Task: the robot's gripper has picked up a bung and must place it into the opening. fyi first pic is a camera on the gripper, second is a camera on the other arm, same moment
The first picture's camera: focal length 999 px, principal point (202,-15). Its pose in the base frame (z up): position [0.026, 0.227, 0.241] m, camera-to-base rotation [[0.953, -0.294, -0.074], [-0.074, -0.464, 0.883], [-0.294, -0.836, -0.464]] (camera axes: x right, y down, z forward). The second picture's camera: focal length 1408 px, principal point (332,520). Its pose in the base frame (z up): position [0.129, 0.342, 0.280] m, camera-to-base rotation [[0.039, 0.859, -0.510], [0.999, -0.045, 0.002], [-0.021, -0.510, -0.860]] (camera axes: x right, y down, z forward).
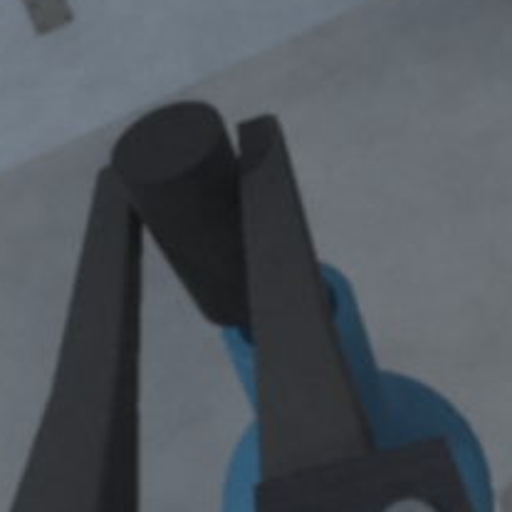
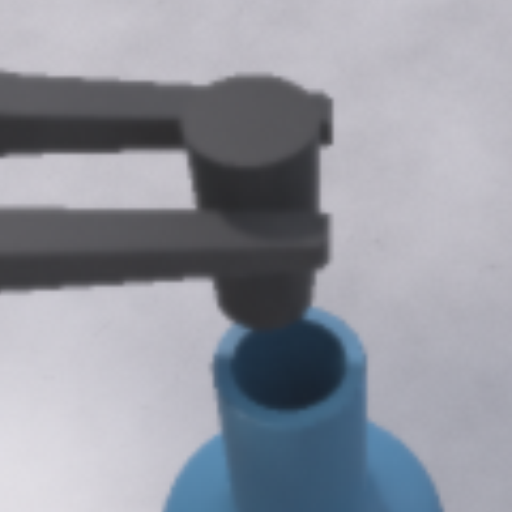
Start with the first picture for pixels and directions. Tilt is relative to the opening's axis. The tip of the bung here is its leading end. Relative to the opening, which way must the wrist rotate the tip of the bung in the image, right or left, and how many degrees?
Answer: Left, 3 degrees
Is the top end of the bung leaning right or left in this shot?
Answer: Left.
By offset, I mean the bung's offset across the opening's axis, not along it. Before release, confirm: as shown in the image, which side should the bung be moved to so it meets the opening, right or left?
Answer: Right
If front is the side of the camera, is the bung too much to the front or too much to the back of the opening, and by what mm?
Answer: Too much to the front, 1.9 mm.
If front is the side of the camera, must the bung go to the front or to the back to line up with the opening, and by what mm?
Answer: To the back, 1.9 mm.
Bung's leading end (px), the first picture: (240,290)
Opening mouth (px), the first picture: (286,309)
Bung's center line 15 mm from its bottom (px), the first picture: (203,216)
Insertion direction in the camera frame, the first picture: [0.29, 0.84, 0.46]
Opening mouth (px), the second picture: (289,363)
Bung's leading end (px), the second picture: (265,293)
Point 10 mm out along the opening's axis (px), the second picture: (285,316)
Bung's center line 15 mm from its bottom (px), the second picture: (258,209)
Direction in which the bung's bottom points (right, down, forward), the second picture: [0.02, 0.56, 0.83]
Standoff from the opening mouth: 8.8 mm
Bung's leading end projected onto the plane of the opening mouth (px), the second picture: (269,334)
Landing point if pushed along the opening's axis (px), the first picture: (256,331)
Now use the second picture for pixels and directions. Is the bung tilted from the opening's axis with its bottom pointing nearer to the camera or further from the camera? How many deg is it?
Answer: 4° nearer
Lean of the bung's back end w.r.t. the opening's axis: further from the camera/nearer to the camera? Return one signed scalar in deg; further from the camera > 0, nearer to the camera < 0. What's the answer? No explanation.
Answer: 4
